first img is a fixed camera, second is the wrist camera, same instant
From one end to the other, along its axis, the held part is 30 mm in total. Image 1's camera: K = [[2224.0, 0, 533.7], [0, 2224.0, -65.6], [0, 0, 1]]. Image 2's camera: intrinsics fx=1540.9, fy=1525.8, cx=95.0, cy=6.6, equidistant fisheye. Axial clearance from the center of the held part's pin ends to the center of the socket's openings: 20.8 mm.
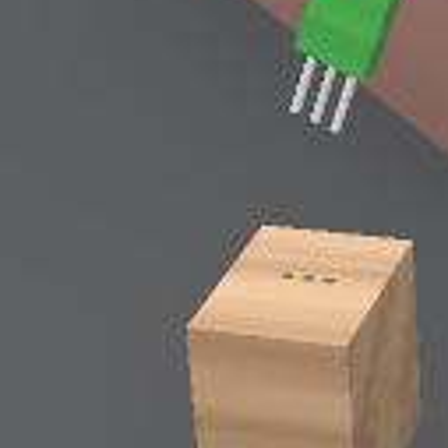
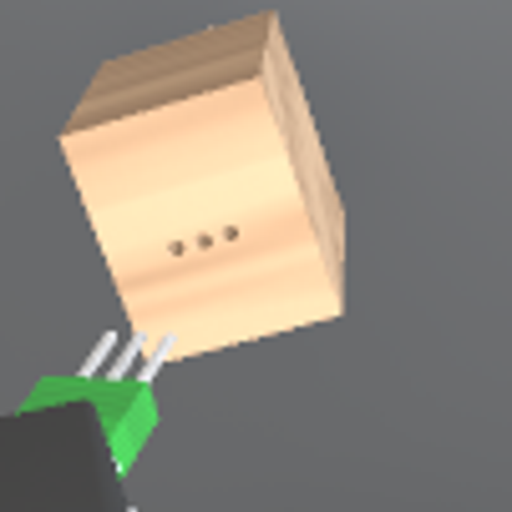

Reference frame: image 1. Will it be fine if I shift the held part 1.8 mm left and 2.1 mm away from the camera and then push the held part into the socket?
Not yet. Tilt the held part's tail end 20 degrees left, pivoting on its tip. Turn it 8 degrees counterclockwise, as seen from its tail end. Then make that move, and push it straight in.
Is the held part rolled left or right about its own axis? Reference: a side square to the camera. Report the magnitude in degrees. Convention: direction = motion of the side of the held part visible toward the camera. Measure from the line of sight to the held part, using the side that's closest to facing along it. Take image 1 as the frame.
Hard to tell from this view: probably between 43 degrees left and 13 degrees left. I'd look again from closer, or from another side.
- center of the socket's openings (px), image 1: (309, 277)
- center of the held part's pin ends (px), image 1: (315, 120)
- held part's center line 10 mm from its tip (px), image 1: (341, 40)
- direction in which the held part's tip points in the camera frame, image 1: [-0.32, 0.90, 0.31]
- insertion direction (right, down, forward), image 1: [0.03, 0.93, 0.36]
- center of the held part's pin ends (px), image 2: (140, 336)
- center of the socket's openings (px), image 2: (202, 241)
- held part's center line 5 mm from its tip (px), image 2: (114, 375)
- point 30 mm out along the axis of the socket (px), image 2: (161, 398)
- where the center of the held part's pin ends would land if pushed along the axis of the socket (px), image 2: (172, 236)
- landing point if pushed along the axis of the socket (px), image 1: (326, 285)
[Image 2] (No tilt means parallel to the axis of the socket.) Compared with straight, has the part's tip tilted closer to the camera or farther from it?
Closer to the camera.
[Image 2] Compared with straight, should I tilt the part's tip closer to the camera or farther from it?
Farther from the camera.
